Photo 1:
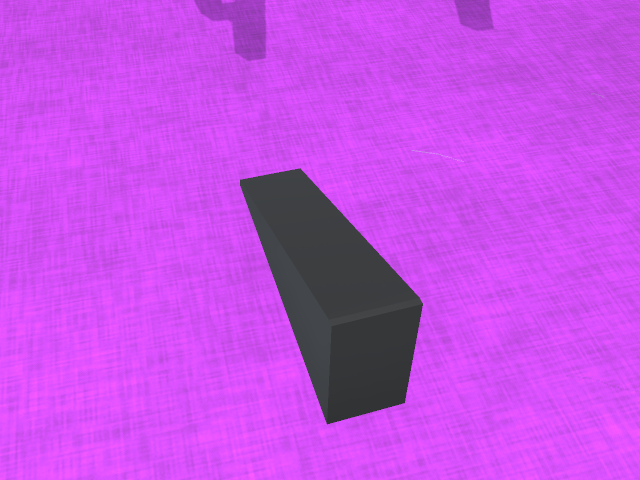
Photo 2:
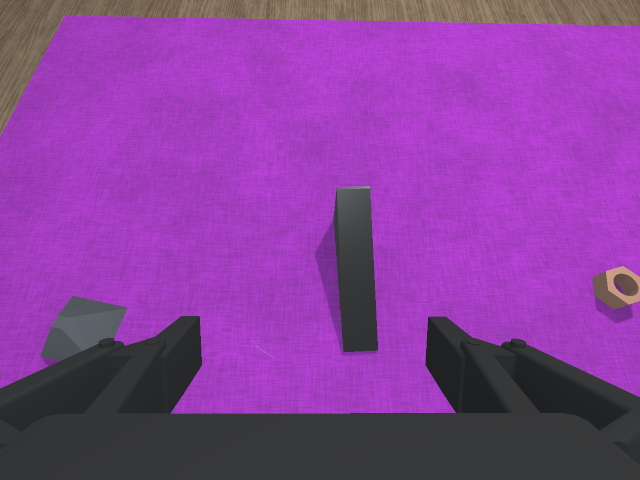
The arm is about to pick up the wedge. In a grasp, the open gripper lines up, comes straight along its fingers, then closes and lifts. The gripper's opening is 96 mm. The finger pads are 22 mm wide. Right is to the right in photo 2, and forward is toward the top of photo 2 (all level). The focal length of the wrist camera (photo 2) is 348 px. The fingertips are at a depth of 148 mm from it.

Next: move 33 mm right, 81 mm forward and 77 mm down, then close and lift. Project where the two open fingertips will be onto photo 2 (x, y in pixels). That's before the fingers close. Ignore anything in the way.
[294, 245] and [425, 246]

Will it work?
Yes.
